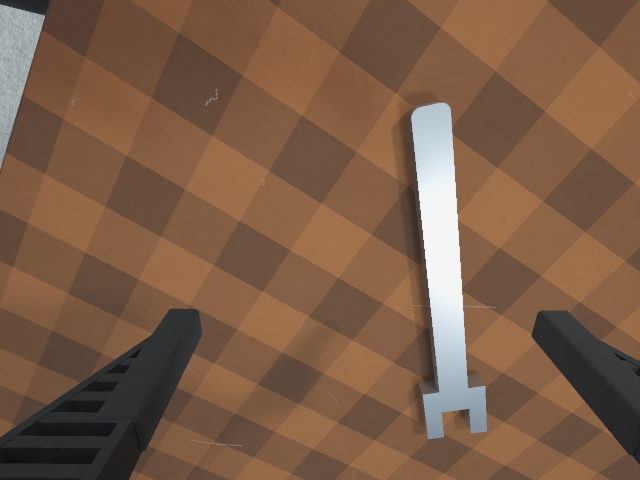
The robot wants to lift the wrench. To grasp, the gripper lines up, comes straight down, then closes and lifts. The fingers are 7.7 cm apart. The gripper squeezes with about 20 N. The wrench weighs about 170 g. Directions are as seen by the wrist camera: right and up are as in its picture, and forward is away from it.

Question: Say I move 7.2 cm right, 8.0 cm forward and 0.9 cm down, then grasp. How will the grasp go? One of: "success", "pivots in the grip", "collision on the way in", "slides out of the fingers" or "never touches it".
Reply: success

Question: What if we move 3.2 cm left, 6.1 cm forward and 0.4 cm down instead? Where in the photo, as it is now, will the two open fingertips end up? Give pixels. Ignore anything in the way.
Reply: (171, 298) and (363, 298)

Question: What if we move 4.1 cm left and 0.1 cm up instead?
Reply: (26, 317) and (356, 318)
